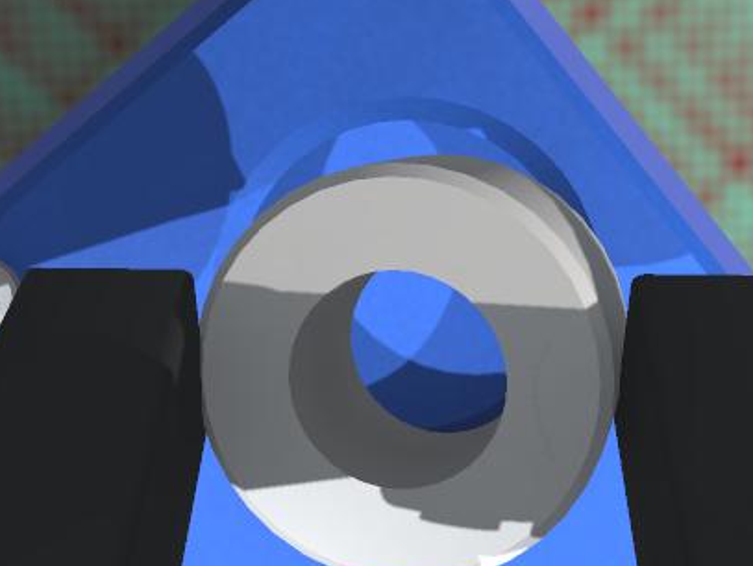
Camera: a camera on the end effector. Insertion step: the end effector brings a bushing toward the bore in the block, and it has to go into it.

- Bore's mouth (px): (408, 294)
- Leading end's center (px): (443, 340)
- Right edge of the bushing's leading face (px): (628, 345)
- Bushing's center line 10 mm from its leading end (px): (412, 366)
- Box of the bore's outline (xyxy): [236, 121, 579, 460]
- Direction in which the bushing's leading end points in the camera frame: [0.17, -0.16, 0.97]
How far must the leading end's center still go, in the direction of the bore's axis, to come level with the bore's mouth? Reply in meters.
Unclear from nearly end-on: about 0.014 to 0.027 m. A look from the side would settle it.
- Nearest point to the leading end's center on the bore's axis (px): (406, 348)
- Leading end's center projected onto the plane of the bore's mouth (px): (438, 287)
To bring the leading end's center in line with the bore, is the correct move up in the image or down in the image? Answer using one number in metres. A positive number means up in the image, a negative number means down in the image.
-0.001
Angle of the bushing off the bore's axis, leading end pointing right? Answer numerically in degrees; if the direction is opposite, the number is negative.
+12
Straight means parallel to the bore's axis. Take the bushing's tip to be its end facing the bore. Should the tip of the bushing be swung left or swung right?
It should be swung left.
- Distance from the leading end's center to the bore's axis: 0.003 m
